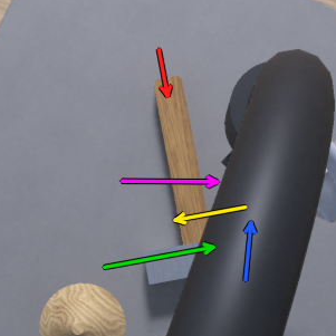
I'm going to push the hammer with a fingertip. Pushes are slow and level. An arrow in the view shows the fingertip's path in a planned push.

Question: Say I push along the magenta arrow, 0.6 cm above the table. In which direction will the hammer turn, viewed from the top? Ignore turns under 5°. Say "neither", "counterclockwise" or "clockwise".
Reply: clockwise
